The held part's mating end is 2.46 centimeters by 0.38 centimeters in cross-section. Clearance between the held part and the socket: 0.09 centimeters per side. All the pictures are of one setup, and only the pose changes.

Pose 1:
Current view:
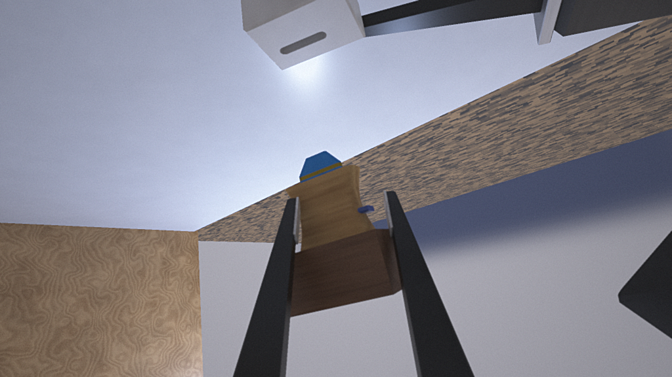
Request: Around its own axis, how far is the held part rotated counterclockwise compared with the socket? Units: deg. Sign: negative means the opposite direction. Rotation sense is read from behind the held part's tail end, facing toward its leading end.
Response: 5.2

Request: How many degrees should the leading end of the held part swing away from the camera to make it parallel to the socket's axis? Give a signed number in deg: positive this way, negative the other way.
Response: 4.7

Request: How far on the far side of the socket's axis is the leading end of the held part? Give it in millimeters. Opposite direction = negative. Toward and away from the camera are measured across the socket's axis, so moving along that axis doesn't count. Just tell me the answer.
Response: 17.7

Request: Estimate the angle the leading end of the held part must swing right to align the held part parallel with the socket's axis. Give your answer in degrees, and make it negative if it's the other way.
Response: 5.8

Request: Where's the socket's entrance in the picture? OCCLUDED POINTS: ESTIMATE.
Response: (302, 43)

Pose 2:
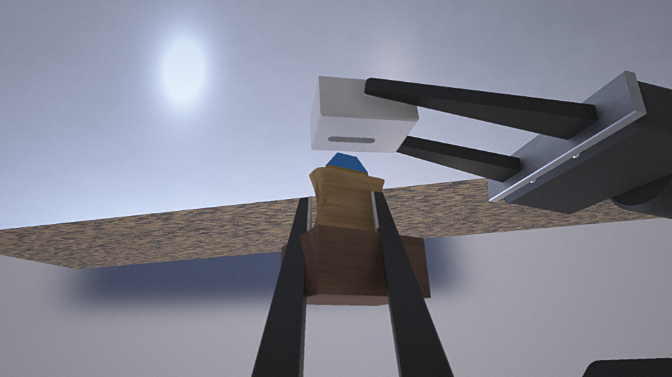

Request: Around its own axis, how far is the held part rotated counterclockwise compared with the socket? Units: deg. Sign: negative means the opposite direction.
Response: -17.5

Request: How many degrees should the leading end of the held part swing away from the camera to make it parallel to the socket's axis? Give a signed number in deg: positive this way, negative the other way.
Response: -0.5

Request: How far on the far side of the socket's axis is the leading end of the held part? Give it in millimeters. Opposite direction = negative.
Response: -4.0

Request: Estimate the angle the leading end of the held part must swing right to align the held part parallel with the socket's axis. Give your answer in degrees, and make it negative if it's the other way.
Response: -1.7

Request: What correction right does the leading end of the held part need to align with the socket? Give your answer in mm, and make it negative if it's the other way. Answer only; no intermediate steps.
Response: 3.3

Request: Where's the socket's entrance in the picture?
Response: (351, 139)

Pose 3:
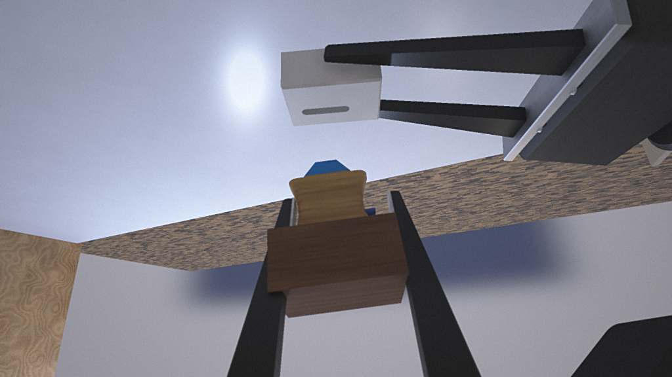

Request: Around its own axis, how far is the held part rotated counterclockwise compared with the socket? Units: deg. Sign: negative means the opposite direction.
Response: 0.0

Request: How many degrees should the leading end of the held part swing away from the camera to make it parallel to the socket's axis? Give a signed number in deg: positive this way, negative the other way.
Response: -10.9

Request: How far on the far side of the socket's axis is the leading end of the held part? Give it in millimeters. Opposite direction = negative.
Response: 5.0

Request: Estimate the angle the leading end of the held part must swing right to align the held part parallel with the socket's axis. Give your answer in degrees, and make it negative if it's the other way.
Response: 3.1

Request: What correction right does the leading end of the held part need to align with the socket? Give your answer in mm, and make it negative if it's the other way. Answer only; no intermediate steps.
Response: 1.4

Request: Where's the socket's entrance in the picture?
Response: (325, 110)

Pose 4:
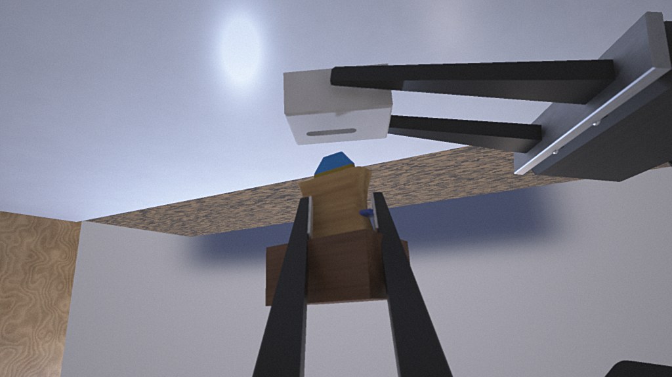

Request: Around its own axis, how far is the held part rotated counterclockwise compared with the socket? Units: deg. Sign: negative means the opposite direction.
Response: 30.9

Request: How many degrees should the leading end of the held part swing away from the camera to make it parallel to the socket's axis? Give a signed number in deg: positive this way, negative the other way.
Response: -2.3

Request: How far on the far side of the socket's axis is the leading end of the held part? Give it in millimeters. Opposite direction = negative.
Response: 2.3

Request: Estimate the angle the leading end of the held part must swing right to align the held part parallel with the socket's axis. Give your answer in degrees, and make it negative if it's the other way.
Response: -0.4

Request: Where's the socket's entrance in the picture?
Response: (331, 132)

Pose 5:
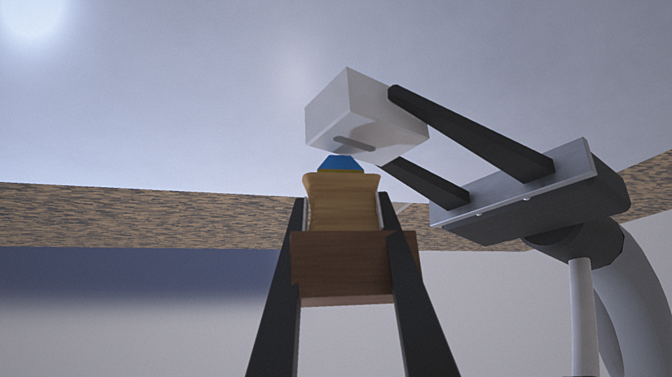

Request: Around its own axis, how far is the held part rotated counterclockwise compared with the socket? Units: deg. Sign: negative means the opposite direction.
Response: 25.7

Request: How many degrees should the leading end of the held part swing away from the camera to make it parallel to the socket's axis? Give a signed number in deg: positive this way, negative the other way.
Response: -0.7

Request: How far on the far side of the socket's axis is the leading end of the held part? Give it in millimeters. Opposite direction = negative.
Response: 9.4

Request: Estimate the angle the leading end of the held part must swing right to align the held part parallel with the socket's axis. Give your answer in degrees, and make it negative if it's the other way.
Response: 0.1

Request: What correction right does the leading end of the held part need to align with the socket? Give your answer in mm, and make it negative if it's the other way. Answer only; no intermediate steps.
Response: 8.5

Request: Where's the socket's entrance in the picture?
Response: (355, 144)

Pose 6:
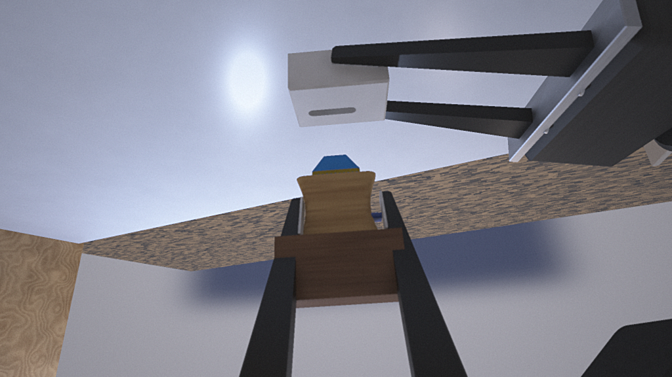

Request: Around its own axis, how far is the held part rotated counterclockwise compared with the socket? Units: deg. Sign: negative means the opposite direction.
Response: 0.0

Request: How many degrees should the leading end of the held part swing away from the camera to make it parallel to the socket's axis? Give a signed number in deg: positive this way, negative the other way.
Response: 0.0

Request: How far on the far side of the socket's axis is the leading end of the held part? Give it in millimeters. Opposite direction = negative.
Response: 0.0

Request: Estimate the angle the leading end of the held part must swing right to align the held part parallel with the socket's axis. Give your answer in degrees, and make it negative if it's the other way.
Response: 0.0

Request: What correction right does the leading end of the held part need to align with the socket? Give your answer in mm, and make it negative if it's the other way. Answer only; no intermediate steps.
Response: 0.0

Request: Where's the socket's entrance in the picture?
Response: (332, 111)

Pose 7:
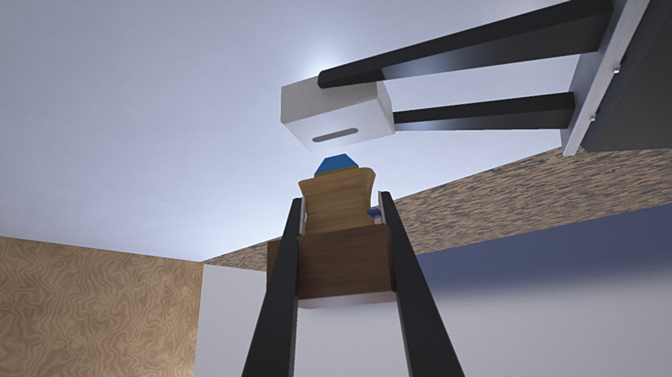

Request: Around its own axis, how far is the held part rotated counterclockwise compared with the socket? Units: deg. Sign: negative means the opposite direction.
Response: 0.0

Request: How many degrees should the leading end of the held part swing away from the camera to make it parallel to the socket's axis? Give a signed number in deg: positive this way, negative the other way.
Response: 0.0

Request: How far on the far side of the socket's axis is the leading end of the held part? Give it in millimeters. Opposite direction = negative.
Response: 0.6

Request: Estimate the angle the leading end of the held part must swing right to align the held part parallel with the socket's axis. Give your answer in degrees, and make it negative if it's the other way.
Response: 0.1

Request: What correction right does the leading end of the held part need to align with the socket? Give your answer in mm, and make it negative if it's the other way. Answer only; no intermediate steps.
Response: 0.4

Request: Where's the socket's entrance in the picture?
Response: (334, 135)

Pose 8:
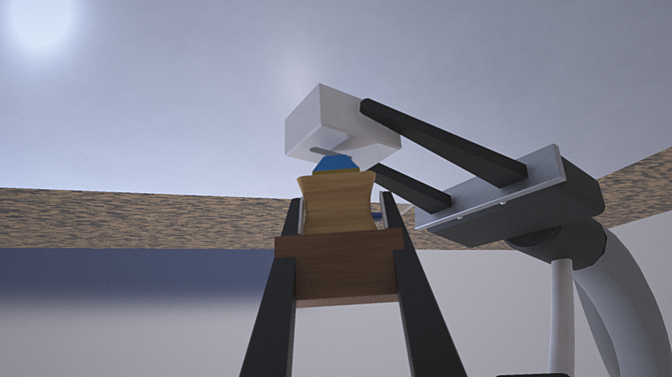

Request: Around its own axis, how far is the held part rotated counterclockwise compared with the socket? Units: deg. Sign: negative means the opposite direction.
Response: 37.7

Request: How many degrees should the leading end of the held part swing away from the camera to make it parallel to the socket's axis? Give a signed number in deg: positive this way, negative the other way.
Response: 0.0

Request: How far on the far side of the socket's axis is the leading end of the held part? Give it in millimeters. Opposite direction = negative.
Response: -1.9

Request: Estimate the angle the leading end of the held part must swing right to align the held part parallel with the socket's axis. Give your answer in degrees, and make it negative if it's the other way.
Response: 0.0

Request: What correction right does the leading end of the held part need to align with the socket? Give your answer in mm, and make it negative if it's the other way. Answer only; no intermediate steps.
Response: -1.6

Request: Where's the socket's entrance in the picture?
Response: (331, 154)
